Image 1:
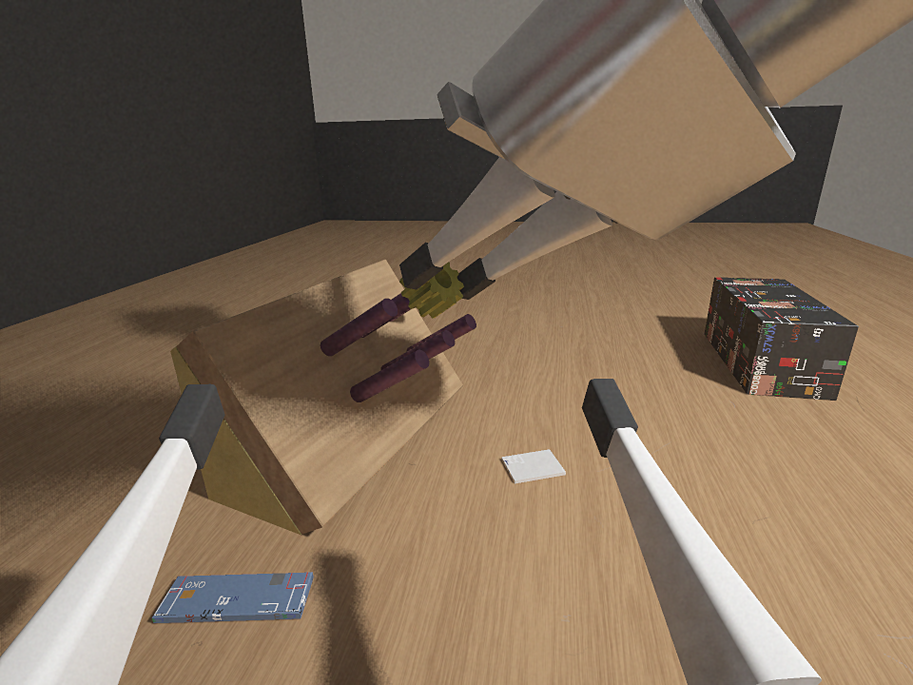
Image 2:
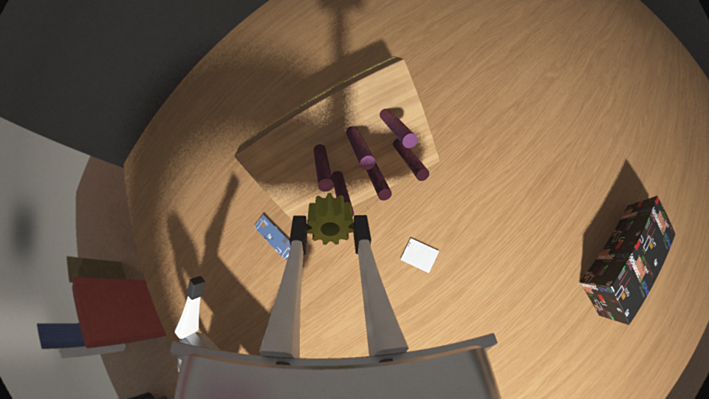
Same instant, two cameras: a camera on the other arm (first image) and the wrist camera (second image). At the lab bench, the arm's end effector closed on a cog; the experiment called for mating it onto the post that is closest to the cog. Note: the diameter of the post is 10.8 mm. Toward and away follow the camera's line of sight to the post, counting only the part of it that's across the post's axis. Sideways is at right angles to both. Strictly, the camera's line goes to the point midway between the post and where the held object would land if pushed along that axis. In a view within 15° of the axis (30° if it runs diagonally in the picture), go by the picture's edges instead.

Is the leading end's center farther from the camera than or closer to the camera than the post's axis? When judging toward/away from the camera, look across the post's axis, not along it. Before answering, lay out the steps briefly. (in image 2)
Image 2: leading end at (329, 210), post at (325, 185)
Image 1: leading end at (421, 294), post at (390, 307)
Let g be the gap along the axis, d the offset away from image 2's camera, and s the offset to the right in image 2
s ≈ -0.3 mm
In image 2 it looks 15.9 mm out along the axis: 0.57 g + 0.82 d = 15.9
In image 1 it looks 16.7 mm out along the axis: 0.79 g - 0.26 d + 0.55 s = 16.7
Solving: g = 22.6 mm, d = 3.7 mm
So: farther
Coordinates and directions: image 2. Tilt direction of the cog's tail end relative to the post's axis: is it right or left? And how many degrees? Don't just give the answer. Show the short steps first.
Leading end at (329, 210)
10 mm back along its center line: (330, 221)
If it were straight, that would be at (332, 221)
The difference has a component of 1.9 px left
At about 1.69 px/mm, that's 1.9 / 1.69 = 1.1 mm
Its tail end leans asin(1.1 / 10) = 6° that way, so its leading end points right
So: 6° left
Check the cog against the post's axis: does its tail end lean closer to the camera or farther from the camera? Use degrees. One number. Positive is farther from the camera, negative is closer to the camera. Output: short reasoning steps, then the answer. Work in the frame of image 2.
Leading end at (329, 210)
10 mm back along its center line: (330, 221)
If it were straight, that would be at (332, 221)
The difference has a component of 0.2 px closer to the camera
At about 1.23 px/mm, that's 0.2 / 1.23 = 0.2 mm
Its tail end leans asin(0.2 / 10) = 1° that way, so its leading end points farther from the camera
So: -1
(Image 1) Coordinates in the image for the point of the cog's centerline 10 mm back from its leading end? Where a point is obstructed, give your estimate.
(434, 284)
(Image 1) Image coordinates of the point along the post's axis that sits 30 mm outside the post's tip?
(430, 280)
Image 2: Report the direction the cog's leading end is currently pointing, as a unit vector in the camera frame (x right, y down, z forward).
[-0.08, -0.60, 0.80]
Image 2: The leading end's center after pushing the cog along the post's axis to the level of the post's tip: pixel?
(326, 189)
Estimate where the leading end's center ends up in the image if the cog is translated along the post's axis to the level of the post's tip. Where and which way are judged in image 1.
(391, 313)
